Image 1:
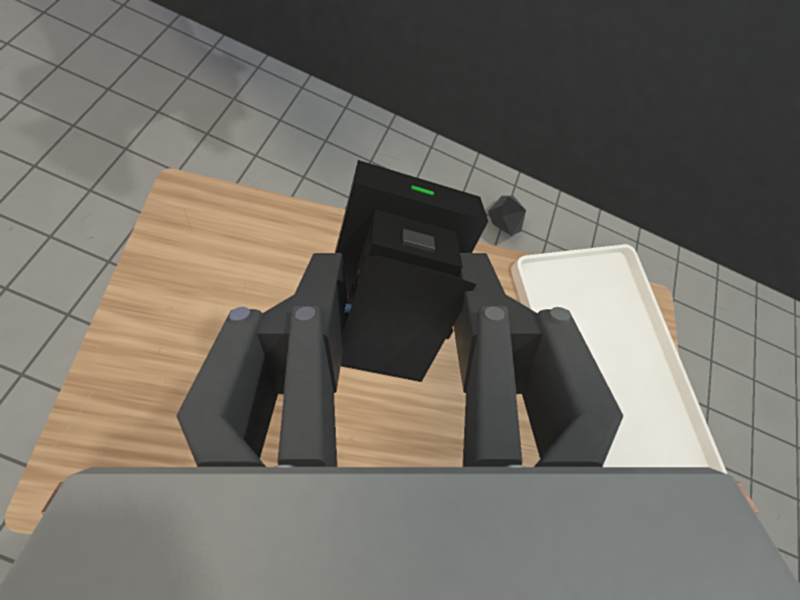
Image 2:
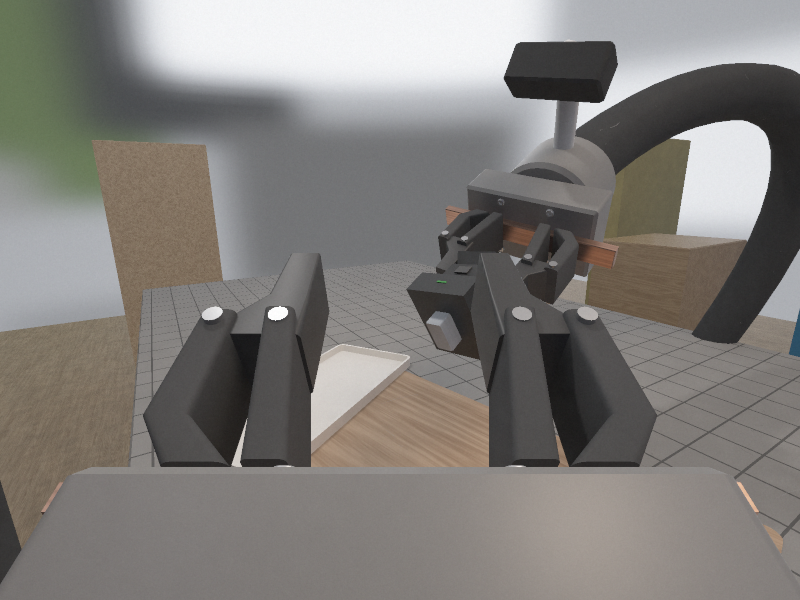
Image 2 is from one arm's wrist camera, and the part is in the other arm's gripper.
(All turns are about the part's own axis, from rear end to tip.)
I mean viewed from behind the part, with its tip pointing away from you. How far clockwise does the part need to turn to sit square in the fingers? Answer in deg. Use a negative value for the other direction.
-17

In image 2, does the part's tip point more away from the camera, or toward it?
Toward

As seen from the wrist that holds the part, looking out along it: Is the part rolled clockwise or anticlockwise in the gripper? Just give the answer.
Clockwise

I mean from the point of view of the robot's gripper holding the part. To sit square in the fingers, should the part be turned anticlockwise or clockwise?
Anticlockwise

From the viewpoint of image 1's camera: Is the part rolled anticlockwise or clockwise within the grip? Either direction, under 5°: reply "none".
Clockwise
